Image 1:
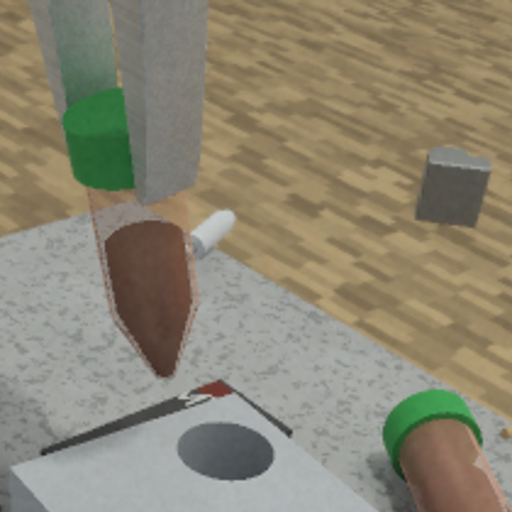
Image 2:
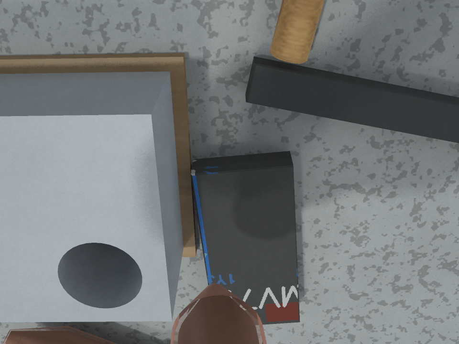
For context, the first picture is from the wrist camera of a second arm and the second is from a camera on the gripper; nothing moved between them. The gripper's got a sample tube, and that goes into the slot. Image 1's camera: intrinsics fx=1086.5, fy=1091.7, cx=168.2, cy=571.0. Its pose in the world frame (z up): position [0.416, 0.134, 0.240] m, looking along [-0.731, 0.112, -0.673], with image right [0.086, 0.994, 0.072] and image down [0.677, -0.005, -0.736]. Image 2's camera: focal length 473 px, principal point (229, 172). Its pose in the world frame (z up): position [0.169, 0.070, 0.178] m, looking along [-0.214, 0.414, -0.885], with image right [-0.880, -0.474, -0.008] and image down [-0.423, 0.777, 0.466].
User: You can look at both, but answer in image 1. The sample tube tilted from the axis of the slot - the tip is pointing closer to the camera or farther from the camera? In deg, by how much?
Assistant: 3 deg farther
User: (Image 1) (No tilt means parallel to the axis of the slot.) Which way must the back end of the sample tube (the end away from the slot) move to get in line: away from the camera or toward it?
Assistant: Away from the camera
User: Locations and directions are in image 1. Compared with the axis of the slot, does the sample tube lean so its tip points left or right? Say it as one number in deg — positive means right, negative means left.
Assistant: 12
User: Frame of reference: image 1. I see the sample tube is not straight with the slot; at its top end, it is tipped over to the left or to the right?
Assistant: It is tipped to the left.
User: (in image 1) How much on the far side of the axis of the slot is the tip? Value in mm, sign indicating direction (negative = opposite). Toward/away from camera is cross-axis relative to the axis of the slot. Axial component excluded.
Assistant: 34.0
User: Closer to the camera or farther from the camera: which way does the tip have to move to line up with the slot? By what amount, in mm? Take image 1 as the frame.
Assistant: 34.0 mm closer
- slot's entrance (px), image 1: (225, 450)
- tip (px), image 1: (165, 374)
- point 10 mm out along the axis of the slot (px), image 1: (229, 422)
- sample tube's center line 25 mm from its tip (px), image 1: (154, 305)
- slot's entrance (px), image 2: (100, 276)
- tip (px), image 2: (214, 292)
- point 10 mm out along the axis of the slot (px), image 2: (92, 297)
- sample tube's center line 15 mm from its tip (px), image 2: (216, 317)
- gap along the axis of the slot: 2.6 mm
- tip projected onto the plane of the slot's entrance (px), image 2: (214, 287)
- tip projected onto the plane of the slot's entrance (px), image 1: (164, 380)
